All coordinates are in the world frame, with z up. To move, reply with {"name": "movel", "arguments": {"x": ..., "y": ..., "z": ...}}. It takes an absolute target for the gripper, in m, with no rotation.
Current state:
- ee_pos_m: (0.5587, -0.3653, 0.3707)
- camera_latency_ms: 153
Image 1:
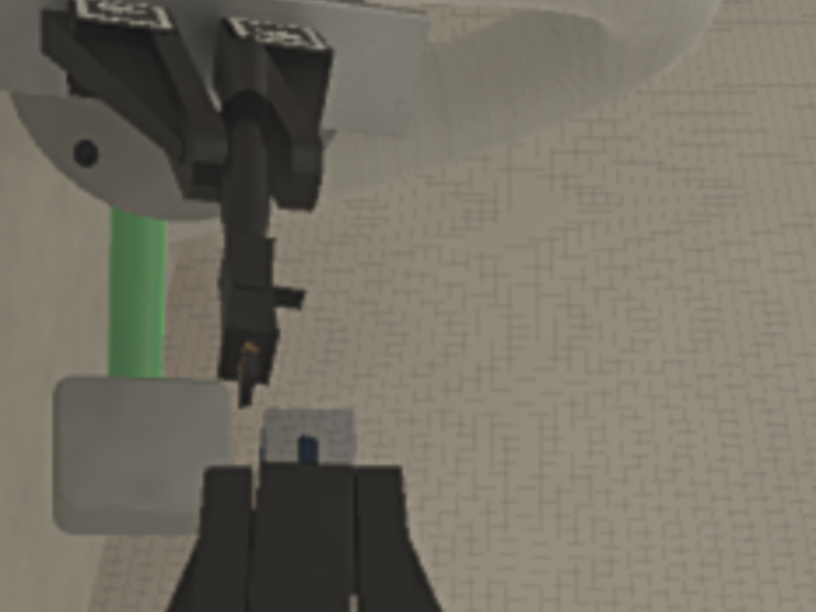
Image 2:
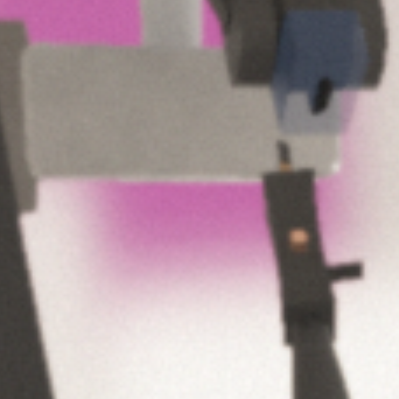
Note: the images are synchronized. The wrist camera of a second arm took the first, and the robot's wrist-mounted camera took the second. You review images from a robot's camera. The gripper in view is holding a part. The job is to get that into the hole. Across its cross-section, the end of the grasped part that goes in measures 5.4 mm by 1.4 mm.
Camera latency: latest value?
153 ms
